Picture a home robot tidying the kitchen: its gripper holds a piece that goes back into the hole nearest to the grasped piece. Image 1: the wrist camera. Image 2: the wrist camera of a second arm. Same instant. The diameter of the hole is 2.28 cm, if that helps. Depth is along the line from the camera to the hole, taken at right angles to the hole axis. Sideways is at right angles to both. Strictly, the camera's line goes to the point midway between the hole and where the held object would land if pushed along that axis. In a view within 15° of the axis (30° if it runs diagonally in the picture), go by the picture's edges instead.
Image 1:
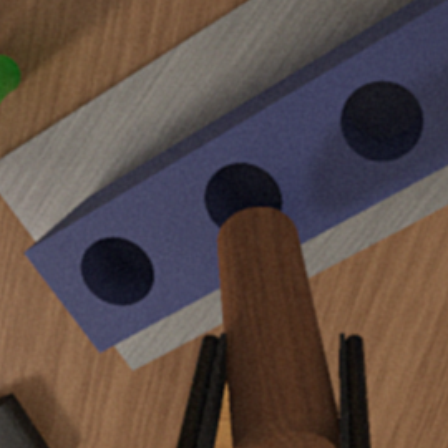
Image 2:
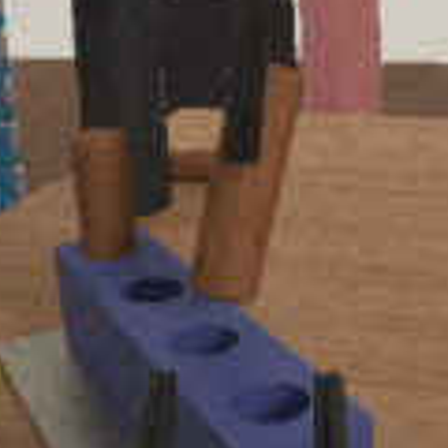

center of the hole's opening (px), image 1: (243, 200)
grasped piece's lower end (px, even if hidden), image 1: (257, 236)
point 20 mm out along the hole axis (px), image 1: (229, 226)
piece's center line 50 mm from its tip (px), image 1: (277, 371)
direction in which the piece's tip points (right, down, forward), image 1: [-0.16, -0.54, 0.83]
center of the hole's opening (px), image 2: (203, 339)
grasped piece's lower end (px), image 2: (221, 296)
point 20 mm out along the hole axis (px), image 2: (198, 281)
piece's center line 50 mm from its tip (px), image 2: (254, 141)
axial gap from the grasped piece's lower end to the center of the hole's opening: 12.3 mm
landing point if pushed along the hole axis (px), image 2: (223, 330)
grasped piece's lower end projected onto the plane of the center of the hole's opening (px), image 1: (264, 220)
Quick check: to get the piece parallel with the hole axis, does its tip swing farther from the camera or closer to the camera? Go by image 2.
farther
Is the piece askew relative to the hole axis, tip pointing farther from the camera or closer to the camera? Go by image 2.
closer
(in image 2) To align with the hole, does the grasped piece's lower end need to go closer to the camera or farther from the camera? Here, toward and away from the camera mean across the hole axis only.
closer
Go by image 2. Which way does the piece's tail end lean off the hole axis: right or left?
right
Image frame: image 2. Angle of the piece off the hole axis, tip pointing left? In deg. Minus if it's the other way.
16
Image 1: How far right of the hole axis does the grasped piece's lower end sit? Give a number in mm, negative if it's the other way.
8.0
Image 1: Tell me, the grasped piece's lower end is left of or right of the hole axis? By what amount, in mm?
right, 8.0 mm
